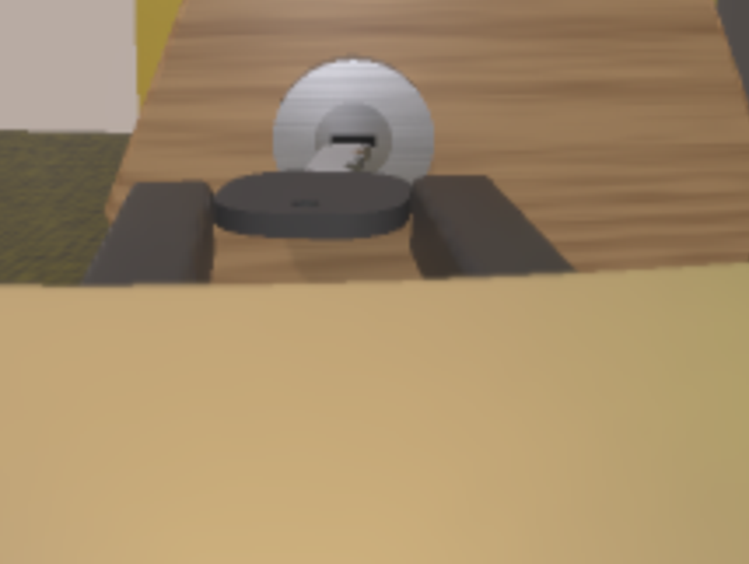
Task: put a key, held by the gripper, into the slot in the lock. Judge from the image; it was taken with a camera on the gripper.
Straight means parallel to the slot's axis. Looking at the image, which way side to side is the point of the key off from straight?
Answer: Right
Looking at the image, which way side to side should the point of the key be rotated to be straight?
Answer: Left
